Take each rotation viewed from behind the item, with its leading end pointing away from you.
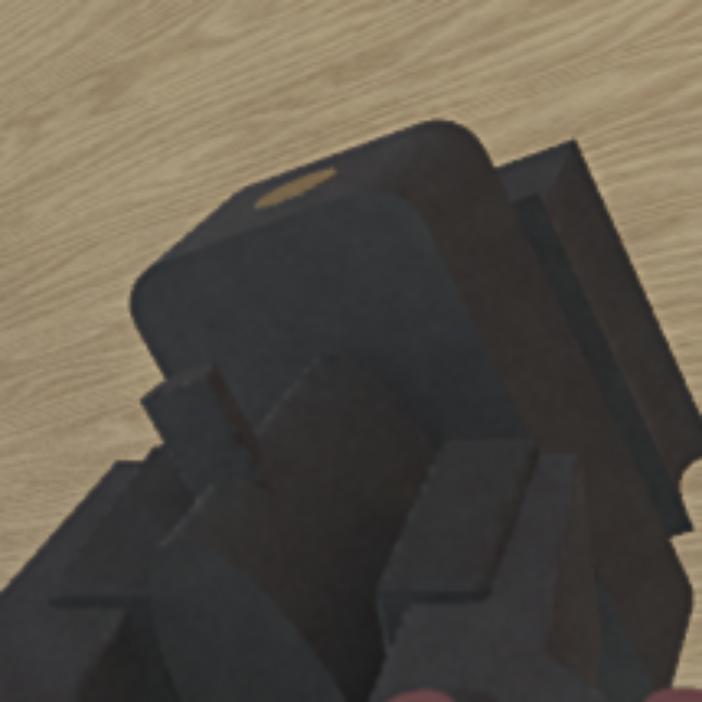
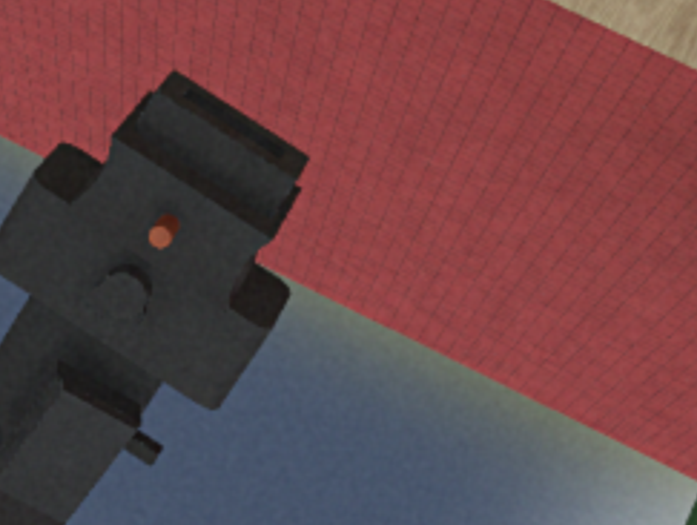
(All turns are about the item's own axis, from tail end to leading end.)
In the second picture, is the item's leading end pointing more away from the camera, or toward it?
Toward

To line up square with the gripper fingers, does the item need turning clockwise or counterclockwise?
Clockwise
